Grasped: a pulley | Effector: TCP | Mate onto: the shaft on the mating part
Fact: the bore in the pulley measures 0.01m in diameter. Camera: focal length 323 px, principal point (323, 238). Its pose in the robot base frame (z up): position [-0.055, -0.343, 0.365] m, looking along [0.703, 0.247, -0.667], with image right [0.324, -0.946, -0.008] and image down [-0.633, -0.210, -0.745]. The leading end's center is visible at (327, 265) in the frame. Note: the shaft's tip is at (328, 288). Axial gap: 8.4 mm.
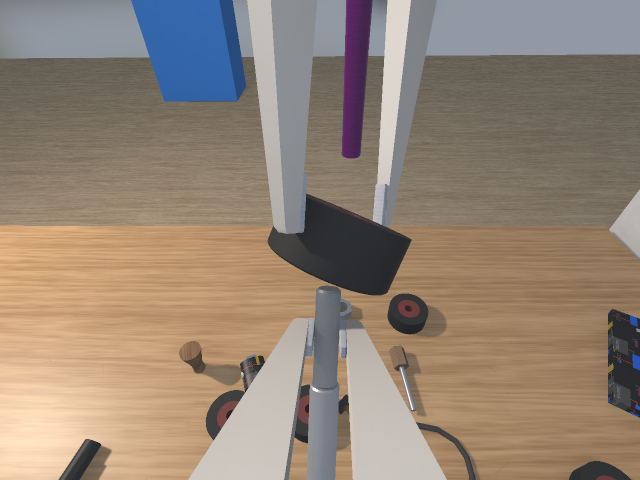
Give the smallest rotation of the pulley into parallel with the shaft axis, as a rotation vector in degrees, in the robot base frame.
[-16, -3, 12]
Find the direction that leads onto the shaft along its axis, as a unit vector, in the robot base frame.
[-0.57, -0.15, -0.81]
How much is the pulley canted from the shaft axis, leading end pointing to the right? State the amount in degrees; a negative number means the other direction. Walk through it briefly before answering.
Leading end at (327, 265)
20 mm back along its center line: (348, 216)
If it were straight, that would be at (329, 212)
The difference has a component of 18.7 px to the right
At about 2.67 px/mm, that's 18.7 / 2.67 = 7.0 mm
Its back end leans asin(7.0 / 20) = 20° that way, so its leading end points to the left
=> -20
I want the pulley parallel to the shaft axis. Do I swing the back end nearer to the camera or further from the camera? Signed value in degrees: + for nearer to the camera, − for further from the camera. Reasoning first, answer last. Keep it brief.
If it were straight, the pulley would be seen about 79° from end-on
It's seen about 78° from end-on
Its back end leans 79 - 78 = 1° nearer to the camera, so its leading end points further from the camera
=> -1
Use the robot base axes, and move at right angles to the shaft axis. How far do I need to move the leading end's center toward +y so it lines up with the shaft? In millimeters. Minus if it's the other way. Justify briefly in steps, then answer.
Move to the right ≈ 0.8 mm, along [0.29, -0.96, -0.03]
Move further from the camera ≈ -2.3 mm, along [0.77, 0.25, -0.58]
y: 0.8 × -0.96 + -2.3 × 0.25 = -1.3 mm
=> -1.3
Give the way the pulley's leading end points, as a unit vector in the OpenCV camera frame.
[-0.39, 0.91, 0.14]
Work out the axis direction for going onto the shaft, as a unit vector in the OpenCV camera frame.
[-0.04, 0.99, 0.11]
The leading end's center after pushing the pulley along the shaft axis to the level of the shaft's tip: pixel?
(326, 286)
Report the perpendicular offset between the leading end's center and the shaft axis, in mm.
2.4 mm
